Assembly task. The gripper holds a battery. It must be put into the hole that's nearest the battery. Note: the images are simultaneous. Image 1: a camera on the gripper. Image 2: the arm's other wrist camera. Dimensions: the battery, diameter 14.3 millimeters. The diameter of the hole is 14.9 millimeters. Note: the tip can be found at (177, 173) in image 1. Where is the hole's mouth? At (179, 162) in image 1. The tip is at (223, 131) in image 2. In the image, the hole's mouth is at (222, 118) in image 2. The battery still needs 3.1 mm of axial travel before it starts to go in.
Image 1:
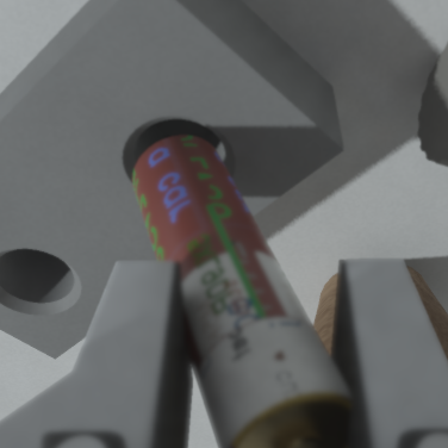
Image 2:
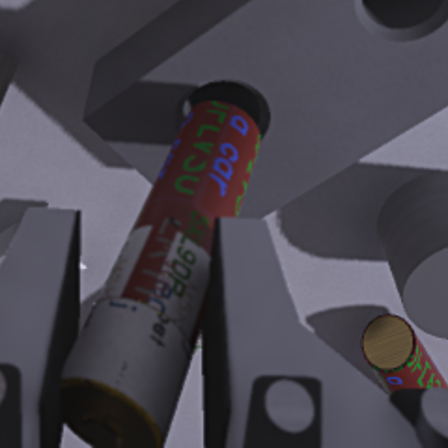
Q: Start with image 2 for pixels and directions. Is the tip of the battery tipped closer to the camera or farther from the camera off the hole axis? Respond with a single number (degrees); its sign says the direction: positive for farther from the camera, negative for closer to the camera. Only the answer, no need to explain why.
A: -1
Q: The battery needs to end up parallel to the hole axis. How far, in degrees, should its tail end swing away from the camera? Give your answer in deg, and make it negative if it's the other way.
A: -1
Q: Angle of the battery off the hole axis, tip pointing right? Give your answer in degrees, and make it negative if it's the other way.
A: +19
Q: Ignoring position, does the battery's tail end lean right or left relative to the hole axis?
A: left
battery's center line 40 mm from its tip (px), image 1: (262, 368)
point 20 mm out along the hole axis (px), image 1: (166, 252)
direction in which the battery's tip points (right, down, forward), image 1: [-0.32, -0.50, 0.80]
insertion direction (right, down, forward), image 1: [0.00, -0.60, 0.80]
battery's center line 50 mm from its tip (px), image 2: (105, 424)
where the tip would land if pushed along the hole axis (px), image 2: (222, 119)
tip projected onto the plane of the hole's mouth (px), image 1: (179, 161)
